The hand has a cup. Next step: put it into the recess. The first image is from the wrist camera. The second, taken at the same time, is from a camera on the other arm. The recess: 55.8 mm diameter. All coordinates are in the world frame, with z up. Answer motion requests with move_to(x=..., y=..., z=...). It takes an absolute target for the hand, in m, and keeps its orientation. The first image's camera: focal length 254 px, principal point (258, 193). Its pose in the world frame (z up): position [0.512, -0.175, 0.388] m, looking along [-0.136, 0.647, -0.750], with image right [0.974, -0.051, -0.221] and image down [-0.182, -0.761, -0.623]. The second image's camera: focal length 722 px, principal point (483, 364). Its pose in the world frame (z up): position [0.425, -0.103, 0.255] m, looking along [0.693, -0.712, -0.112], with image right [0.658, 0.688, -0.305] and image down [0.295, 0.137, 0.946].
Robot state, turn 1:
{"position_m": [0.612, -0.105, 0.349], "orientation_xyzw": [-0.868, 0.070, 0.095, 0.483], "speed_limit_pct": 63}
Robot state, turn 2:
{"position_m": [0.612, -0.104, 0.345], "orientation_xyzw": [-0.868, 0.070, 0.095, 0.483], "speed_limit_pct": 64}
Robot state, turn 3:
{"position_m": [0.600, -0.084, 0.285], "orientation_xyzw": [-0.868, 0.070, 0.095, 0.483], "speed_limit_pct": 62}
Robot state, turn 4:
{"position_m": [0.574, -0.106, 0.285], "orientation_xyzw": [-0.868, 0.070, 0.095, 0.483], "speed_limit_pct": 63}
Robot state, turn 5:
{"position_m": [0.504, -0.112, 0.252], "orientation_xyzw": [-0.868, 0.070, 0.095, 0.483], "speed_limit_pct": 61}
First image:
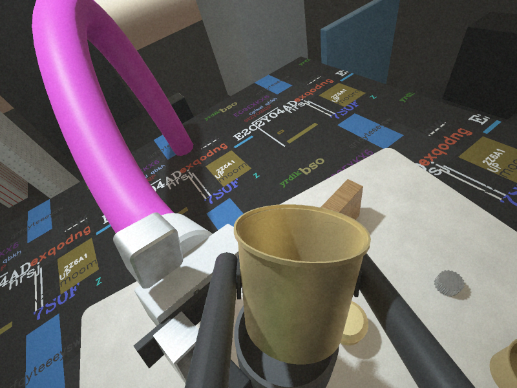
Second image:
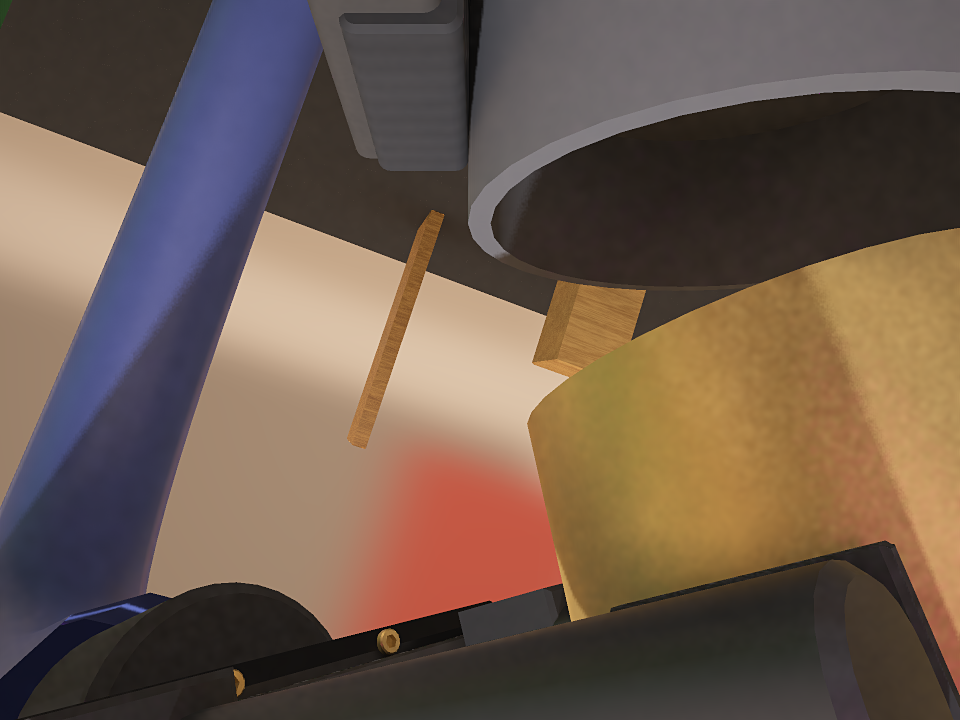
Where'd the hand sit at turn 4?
[0.574, -0.106, 0.285]
